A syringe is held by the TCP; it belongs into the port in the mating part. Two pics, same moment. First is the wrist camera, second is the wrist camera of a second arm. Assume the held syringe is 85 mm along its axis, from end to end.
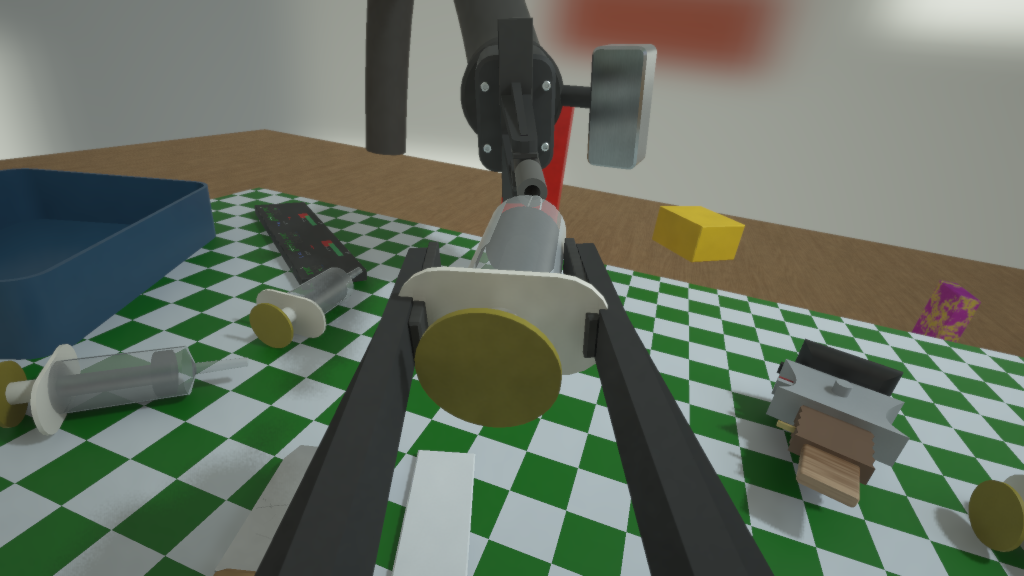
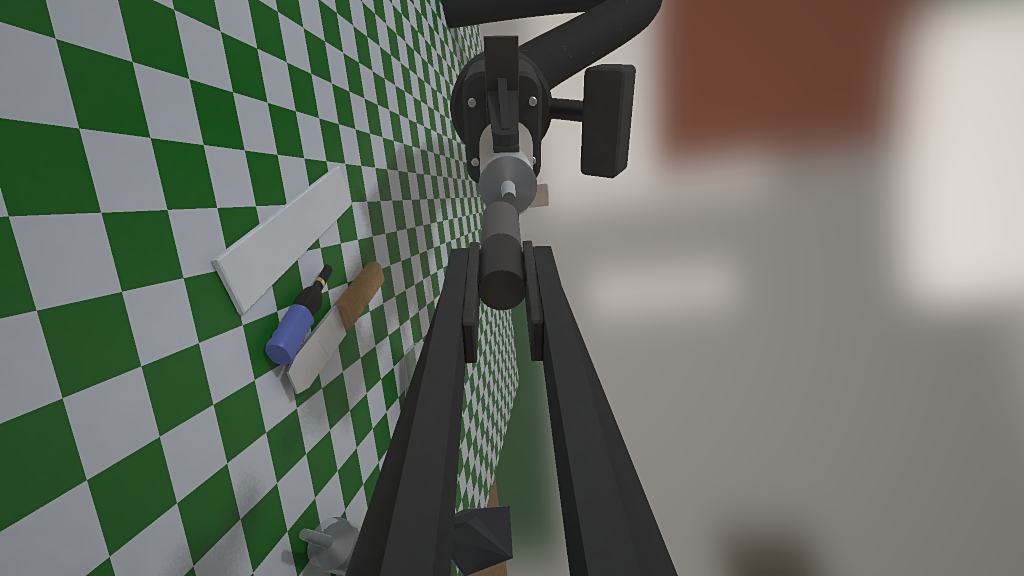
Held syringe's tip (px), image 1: (536, 201)
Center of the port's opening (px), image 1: (532, 192)
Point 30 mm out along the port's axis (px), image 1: (538, 227)
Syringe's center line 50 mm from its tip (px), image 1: (514, 277)
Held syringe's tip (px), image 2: (509, 198)
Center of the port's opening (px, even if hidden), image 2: (500, 218)
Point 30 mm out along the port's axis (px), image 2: (499, 184)
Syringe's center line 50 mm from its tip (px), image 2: (507, 176)
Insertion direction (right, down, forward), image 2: [0.03, 0.52, -0.85]
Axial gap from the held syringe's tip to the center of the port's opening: 16.1 mm
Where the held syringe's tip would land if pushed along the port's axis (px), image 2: (510, 218)
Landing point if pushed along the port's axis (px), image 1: (532, 184)
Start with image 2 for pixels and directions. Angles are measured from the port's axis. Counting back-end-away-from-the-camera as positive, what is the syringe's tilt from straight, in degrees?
10 degrees
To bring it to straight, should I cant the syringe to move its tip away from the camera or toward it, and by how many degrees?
Tip away from the camera, 10°
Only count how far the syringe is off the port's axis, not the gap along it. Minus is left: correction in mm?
-3.1 mm
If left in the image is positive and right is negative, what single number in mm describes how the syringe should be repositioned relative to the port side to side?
+3.1 mm
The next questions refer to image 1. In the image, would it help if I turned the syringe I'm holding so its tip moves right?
No
